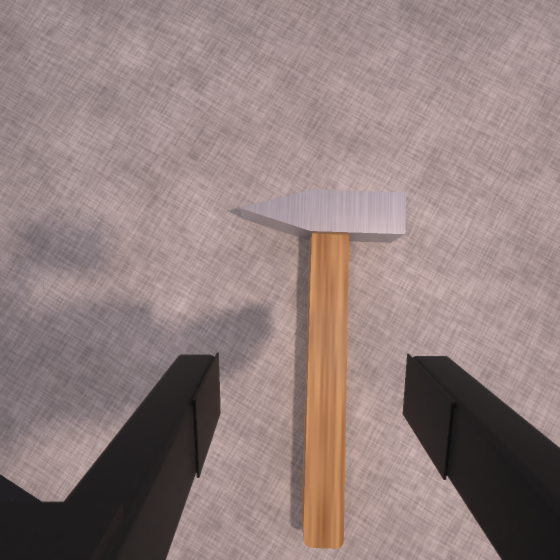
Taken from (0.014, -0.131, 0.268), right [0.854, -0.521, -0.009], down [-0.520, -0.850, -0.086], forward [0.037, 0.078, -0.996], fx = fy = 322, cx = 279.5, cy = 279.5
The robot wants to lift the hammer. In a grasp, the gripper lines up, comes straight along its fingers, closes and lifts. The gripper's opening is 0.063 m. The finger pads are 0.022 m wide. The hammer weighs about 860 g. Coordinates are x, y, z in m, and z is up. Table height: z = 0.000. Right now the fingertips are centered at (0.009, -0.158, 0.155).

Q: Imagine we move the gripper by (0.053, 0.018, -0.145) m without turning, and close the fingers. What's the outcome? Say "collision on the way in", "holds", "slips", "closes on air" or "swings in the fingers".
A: swings in the fingers
